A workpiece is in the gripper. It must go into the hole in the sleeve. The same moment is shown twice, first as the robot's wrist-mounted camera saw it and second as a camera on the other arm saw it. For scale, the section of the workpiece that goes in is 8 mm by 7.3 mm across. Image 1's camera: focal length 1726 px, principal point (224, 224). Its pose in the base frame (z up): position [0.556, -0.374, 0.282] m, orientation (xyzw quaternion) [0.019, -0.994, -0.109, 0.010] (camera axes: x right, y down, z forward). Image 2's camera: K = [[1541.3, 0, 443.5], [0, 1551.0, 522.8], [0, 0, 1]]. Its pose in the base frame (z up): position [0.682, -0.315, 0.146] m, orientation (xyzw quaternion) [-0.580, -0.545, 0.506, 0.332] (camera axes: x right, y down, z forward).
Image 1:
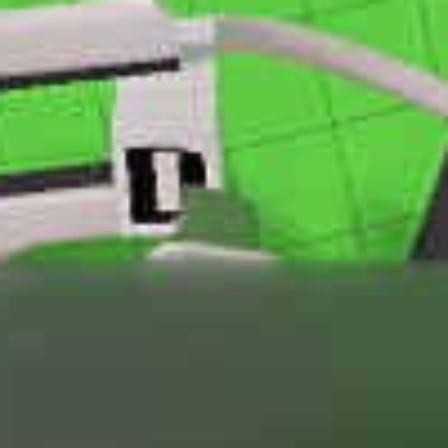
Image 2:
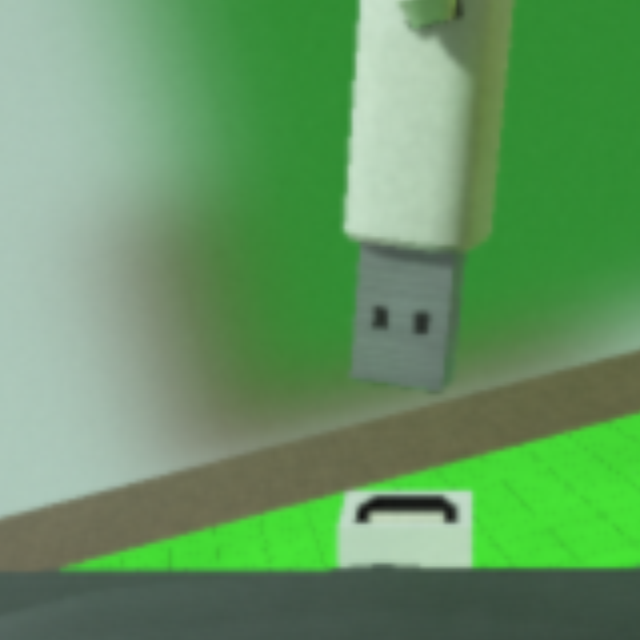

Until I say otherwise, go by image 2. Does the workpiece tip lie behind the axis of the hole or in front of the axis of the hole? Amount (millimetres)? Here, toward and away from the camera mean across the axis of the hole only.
5 mm behind
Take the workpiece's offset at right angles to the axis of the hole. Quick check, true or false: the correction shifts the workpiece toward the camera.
True
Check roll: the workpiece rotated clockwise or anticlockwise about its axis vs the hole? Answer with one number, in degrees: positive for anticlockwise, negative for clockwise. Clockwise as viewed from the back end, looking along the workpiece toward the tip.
-14
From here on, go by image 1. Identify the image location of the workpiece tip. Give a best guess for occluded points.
(215, 224)
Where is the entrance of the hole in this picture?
(167, 184)
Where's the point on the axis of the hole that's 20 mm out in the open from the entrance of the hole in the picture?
(162, 275)
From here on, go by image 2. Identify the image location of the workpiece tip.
(406, 379)
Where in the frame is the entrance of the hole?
(407, 508)
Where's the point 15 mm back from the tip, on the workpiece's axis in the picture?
(421, 202)
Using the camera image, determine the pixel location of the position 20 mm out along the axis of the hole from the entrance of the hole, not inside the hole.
(404, 272)
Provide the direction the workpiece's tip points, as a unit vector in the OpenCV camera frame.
[-0.09, 0.95, 0.31]
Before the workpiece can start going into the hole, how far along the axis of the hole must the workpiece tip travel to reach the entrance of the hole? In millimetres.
10 mm
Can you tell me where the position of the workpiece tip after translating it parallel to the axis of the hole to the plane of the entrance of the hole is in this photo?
(408, 493)
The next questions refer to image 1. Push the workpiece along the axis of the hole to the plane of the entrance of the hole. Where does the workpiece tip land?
(214, 181)
